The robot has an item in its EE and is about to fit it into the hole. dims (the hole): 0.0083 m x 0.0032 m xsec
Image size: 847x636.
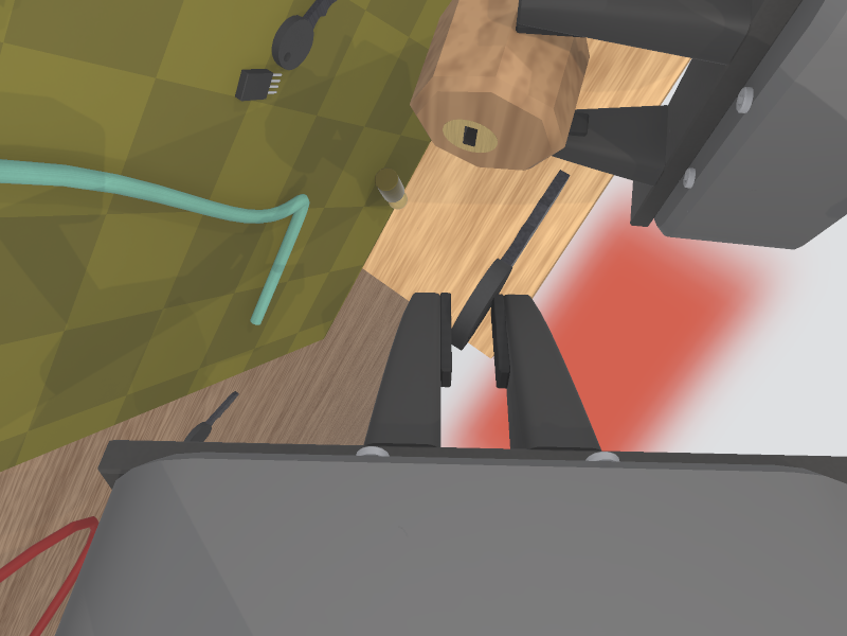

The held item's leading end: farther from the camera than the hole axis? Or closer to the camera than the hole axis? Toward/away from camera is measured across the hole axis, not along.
Closer

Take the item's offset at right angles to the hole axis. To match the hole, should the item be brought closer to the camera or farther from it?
Farther

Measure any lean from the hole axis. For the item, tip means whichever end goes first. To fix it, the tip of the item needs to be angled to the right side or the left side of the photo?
It needs to be angled to the left side.

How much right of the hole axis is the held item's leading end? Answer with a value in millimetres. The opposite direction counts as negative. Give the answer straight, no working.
24

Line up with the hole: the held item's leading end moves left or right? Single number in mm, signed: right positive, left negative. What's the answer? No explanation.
-24

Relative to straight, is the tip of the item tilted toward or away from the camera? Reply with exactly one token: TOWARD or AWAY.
AWAY

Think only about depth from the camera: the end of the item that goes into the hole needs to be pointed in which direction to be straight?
Toward the camera

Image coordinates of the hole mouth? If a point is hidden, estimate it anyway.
(470, 136)

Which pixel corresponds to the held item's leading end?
(563, 174)

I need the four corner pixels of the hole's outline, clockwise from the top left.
(464, 125), (477, 129), (474, 147), (462, 143)

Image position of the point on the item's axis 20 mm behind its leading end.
(519, 242)

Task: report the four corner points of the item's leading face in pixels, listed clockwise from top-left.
(560, 169), (570, 175), (567, 180), (557, 174)

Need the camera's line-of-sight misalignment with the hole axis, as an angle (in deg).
60.3

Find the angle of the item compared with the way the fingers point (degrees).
40.3

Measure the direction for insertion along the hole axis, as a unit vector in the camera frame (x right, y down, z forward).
[0.29, -0.93, 0.23]

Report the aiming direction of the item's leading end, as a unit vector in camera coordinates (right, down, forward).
[0.54, -0.80, 0.25]

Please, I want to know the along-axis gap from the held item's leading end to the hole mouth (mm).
6

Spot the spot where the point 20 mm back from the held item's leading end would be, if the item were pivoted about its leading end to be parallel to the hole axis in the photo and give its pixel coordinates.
(542, 254)

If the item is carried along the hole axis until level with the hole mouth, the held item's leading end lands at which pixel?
(570, 150)
